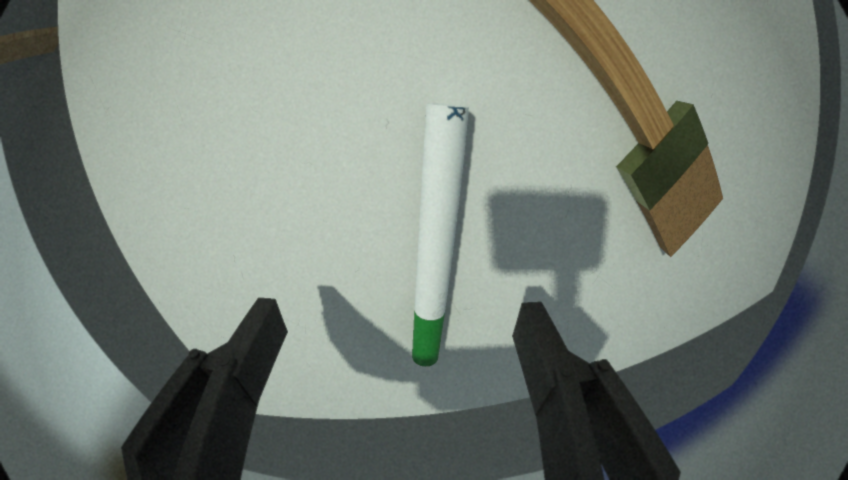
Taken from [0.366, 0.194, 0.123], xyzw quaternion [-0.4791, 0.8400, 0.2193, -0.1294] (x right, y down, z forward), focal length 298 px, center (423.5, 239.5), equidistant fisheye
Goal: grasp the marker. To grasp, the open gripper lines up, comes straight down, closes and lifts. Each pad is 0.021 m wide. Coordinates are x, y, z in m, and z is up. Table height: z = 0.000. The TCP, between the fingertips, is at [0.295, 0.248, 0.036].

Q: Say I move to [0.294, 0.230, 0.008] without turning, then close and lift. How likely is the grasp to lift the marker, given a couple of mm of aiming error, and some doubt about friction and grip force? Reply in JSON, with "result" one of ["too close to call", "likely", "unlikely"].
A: {"result": "too close to call"}

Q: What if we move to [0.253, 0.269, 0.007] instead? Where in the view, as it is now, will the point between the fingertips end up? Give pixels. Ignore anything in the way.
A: [409, 342]

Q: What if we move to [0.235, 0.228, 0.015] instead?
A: [489, 345]

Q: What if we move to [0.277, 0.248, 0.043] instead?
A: [419, 359]

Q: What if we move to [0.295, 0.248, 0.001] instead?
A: [400, 272]
